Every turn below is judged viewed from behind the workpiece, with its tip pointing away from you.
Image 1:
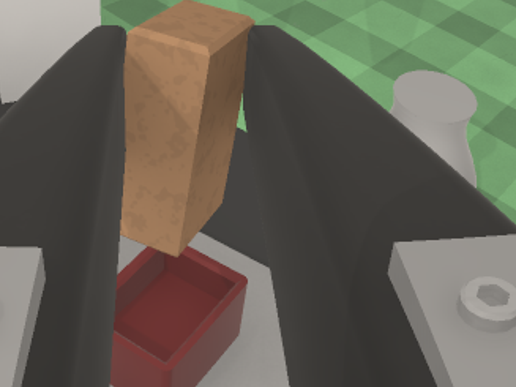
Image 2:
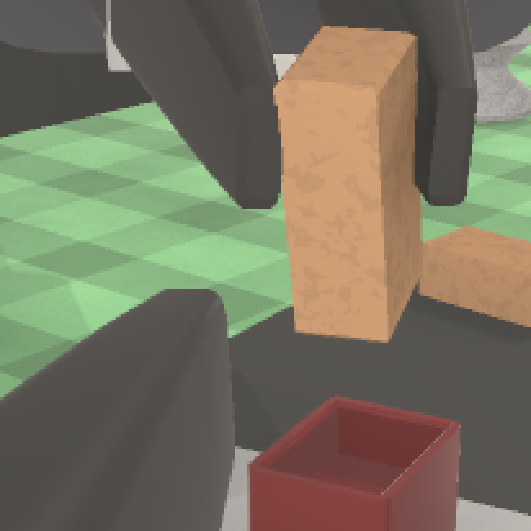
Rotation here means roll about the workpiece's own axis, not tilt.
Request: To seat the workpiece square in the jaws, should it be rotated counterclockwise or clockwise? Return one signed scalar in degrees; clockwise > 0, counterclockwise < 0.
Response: -26.4
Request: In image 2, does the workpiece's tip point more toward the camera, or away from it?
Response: away
